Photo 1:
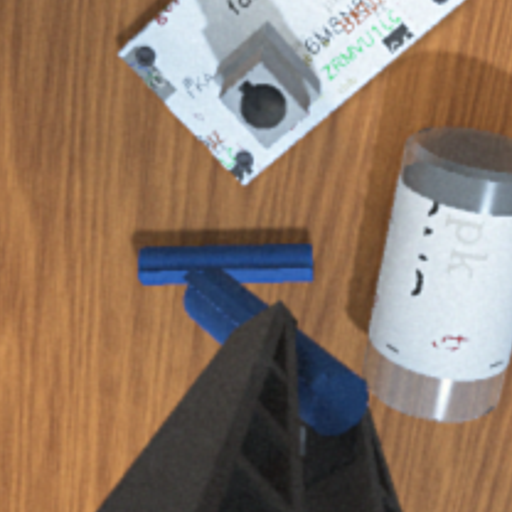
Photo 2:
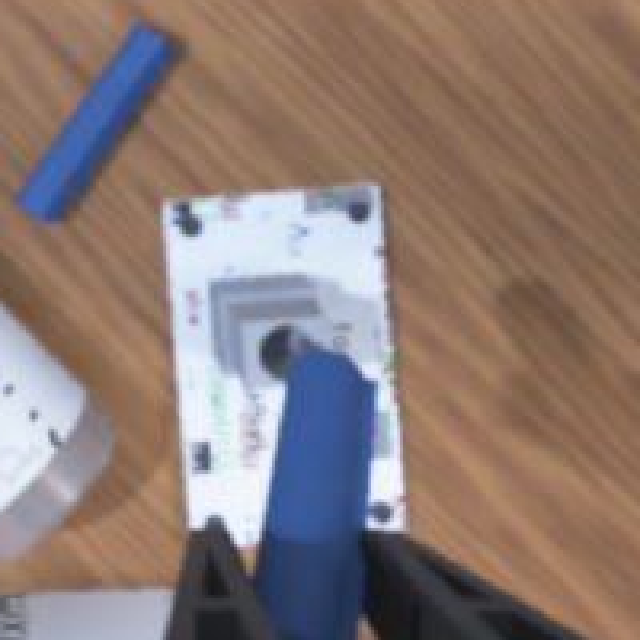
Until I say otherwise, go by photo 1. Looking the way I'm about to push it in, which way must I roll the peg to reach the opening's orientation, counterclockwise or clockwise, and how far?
Counterclockwise, 5°.

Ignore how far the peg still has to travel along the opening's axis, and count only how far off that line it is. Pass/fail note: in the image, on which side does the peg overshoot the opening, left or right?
Left

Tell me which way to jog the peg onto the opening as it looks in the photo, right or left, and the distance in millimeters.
Right, 3 millimeters

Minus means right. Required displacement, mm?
-3 mm

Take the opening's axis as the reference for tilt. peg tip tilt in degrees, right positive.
-30

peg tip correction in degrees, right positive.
30

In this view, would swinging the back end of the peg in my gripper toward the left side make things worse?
No

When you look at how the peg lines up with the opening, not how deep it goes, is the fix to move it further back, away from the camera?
No

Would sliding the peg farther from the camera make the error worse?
Yes

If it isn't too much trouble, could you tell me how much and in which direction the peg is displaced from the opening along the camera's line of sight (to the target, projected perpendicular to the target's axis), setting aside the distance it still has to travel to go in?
18 mm away from the camera

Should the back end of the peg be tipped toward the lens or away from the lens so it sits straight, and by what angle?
Away from the lens, 8°

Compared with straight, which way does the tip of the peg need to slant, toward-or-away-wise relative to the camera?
Toward the camera
